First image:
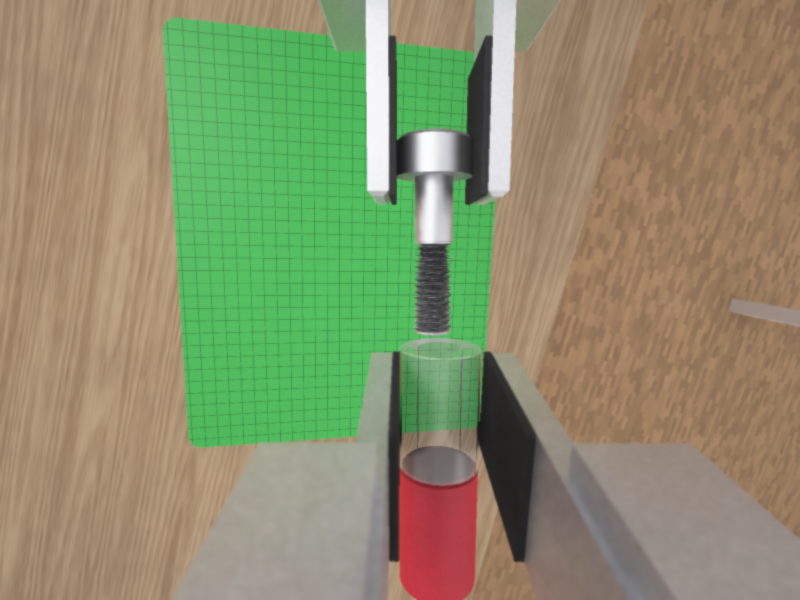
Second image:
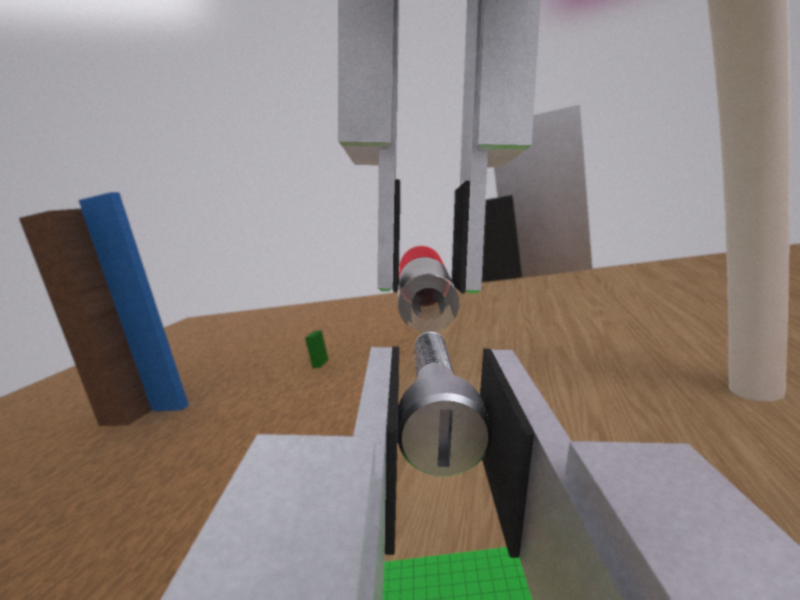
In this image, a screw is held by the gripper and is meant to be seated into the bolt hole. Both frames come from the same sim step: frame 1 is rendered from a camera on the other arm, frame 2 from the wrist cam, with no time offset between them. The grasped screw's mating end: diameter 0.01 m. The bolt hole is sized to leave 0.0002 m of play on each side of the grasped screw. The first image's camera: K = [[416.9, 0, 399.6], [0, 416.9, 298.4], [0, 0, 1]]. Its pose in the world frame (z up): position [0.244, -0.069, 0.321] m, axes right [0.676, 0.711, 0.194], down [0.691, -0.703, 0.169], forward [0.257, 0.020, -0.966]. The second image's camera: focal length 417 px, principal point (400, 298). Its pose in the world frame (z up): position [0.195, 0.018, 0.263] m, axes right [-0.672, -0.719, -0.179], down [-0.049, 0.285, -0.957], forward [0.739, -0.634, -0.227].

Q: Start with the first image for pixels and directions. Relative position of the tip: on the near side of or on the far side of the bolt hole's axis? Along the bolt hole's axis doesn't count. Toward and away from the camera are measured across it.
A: far side
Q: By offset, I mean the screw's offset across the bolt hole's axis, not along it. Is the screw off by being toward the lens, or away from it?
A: Away from the lens, 13 mm.
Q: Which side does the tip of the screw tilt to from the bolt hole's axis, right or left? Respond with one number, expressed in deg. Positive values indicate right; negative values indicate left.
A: 0
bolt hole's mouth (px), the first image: (440, 347)
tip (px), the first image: (432, 331)
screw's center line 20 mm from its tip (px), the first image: (433, 255)
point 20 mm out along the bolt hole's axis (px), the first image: (441, 261)
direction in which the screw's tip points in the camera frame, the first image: [0.00, 0.99, 0.14]
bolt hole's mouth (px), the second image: (428, 304)
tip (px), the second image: (430, 345)
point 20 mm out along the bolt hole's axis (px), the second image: (432, 325)
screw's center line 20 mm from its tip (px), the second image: (434, 374)
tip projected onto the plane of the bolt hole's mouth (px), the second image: (429, 344)
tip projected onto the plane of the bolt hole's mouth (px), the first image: (432, 334)
